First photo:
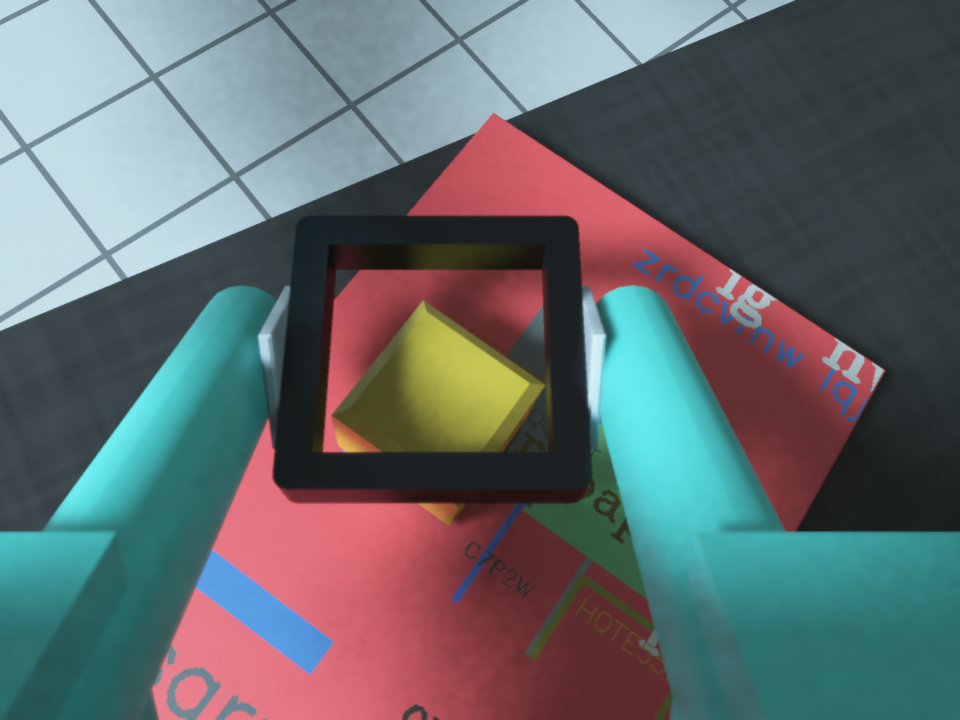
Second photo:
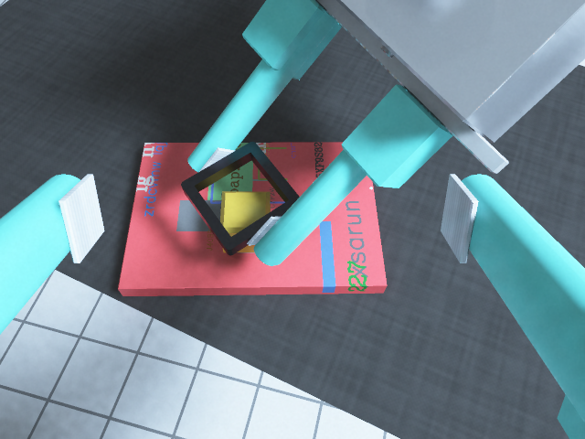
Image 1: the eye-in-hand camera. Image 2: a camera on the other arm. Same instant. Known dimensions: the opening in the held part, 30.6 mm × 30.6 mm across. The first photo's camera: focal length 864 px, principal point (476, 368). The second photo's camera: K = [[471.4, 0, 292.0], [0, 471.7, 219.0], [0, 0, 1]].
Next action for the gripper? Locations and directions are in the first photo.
Tilt the held part's rear end 6 degrees right and 4 degrees towards the camera, pivoting on its bottom. Twist it 35 degrees clockwise, as seen from its rear end. Then push it straight on.
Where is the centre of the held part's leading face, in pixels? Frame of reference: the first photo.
(437, 364)
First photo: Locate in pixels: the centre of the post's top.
(440, 396)
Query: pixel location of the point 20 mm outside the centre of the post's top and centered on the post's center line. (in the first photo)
(449, 352)
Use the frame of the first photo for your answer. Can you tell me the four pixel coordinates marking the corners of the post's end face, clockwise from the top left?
(426, 311), (530, 383), (456, 485), (349, 409)
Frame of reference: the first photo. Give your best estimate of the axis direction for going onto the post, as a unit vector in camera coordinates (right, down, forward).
[-0.10, 0.32, 0.94]
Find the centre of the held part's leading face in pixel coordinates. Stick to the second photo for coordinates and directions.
(242, 200)
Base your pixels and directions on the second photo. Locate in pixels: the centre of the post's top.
(245, 209)
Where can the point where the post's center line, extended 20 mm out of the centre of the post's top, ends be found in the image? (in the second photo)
(242, 185)
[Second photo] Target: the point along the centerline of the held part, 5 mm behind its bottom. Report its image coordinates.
(241, 195)
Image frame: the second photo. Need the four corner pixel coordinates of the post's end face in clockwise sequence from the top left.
(225, 192), (265, 192), (265, 227), (223, 227)
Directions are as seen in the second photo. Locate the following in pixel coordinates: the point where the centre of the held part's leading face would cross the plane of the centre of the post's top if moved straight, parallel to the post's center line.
(244, 212)
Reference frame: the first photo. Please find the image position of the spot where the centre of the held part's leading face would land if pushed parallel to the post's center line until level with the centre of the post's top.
(433, 387)
